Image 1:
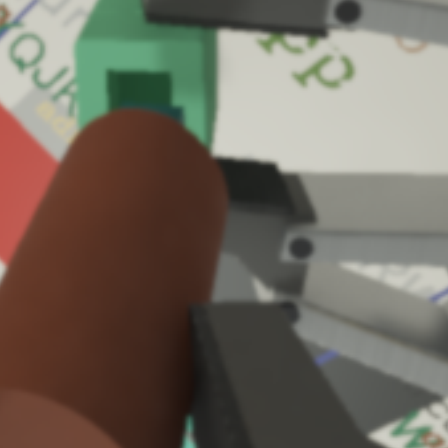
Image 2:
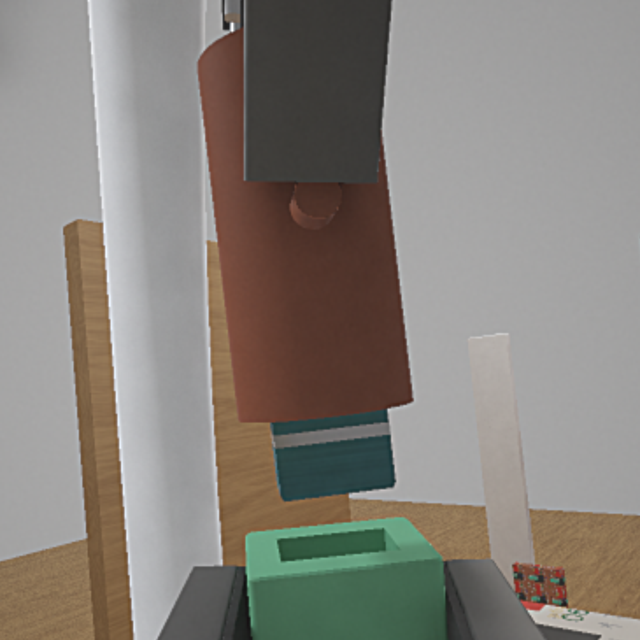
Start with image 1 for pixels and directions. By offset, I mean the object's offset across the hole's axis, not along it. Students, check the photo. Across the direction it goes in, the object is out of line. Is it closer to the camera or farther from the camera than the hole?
Closer
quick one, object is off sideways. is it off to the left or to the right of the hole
to the right
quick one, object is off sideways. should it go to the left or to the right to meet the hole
to the left
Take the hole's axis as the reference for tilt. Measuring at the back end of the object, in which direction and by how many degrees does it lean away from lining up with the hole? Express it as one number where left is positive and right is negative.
+3°
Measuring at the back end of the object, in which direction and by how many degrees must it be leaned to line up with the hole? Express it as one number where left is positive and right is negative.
-3°
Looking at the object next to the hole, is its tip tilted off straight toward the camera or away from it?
Its tip is tilted off toward the camera.
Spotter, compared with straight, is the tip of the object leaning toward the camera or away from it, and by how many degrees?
Toward the camera, 2°
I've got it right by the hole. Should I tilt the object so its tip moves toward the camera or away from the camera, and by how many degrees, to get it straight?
Tip away from the camera, 2°
